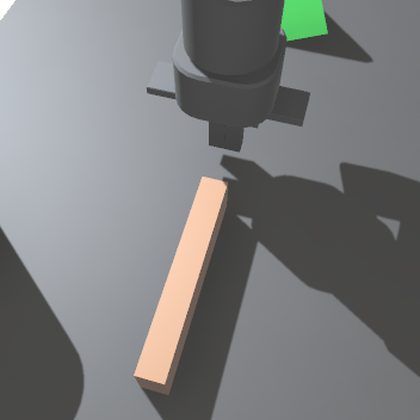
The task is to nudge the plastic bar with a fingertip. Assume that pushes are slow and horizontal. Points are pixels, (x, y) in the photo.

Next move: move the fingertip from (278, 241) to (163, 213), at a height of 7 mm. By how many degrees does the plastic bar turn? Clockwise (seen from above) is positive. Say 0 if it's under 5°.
-35
